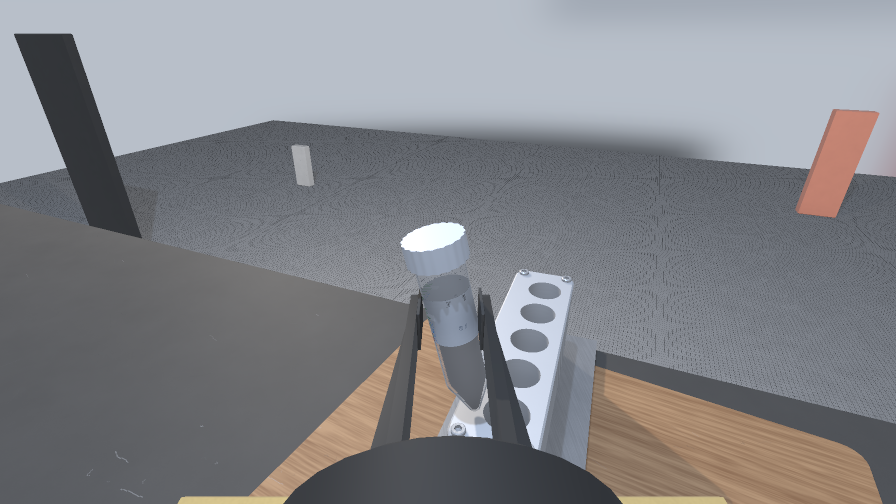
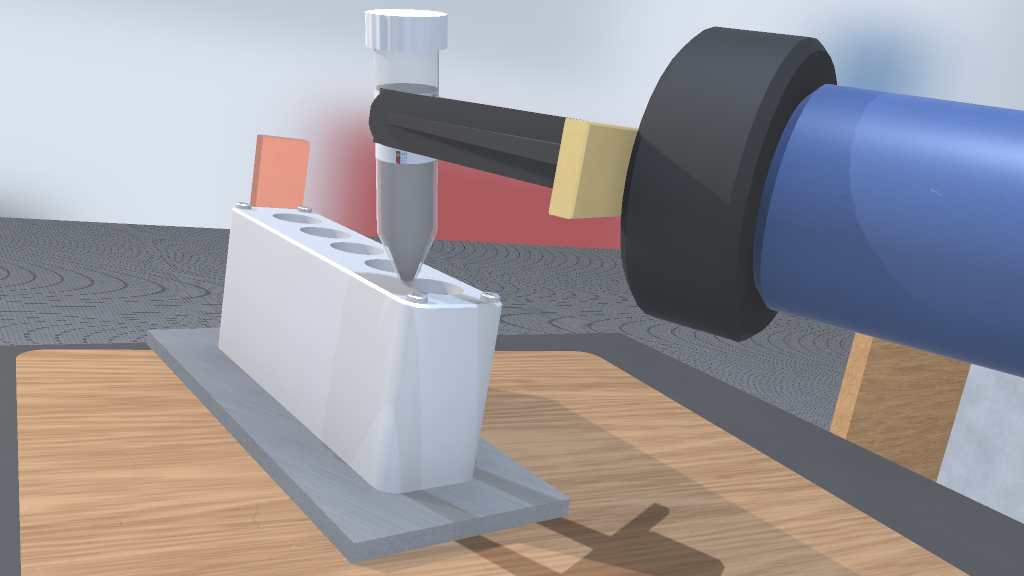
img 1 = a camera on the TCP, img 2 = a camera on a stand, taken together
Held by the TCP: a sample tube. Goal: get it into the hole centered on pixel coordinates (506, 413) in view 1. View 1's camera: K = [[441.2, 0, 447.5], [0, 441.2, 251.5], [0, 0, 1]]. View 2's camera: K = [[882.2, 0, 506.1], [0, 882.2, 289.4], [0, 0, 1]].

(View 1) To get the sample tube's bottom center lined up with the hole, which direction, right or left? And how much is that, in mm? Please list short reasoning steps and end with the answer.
Bottom at [474, 407], hole at [506, 413]
Gap along the axis ≈ 3.1 mm
Pushed straight in, it lands at [474, 412]
Its miss has a component of 32.0 px left
Scale that way ≈ 2.17 px/mm
Offset = 32.0 / 2.17 = 14.7 mm
Final answer: Right, 14.7 mm

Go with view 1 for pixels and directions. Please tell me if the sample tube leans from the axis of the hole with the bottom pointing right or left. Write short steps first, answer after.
Bottom at [474, 407]
50 mm back along its center line: [453, 318]
If it were straight, that would be at [478, 317]
The difference has a component of 25.1 px left
At about 2.42 px/mm, that's 25.1 / 2.42 = 10.4 mm
Its top leans asin(10.4 / 50) = 12° that way, so its bottom points right
Final answer: Right
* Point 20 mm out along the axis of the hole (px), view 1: [509, 380]
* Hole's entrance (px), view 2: [433, 286]
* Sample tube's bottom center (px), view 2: [407, 281]
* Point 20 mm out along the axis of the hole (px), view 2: [442, 231]
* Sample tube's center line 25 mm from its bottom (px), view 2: [407, 211]
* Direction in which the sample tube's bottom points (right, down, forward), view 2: [-0.04, 0.93, 0.38]
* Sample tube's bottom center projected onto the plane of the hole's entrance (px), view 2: [406, 289]
